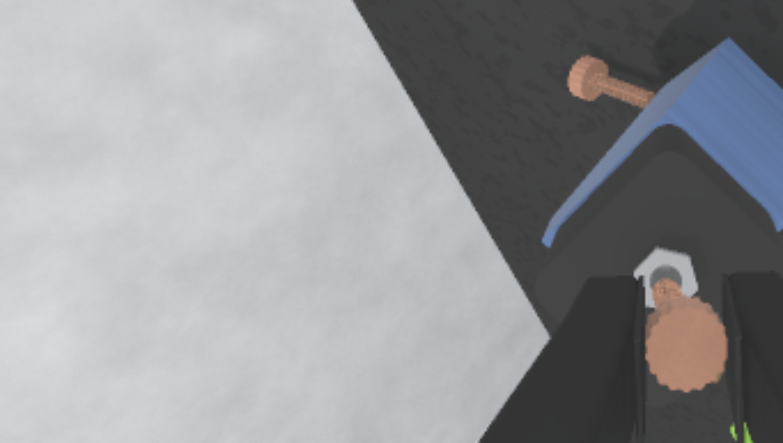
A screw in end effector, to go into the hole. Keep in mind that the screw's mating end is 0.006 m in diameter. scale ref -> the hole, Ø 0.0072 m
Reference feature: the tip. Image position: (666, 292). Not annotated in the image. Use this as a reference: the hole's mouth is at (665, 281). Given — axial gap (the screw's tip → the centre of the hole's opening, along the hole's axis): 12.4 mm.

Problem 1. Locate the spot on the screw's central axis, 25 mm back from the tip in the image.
(683, 338)

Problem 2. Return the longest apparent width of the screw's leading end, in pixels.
29 px

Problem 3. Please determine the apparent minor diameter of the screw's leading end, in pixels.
27 px

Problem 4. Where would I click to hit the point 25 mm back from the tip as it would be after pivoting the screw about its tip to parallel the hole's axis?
(667, 348)

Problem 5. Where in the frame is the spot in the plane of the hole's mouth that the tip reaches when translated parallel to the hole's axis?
(665, 270)

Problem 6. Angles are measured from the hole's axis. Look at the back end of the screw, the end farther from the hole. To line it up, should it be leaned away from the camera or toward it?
Away

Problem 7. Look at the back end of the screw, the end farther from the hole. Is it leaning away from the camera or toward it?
Toward it

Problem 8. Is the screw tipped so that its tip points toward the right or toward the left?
Its tip points toward the left.

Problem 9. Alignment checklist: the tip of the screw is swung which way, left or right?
left

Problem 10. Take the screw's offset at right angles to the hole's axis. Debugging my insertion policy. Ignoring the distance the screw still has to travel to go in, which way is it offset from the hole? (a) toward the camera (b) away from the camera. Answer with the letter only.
a
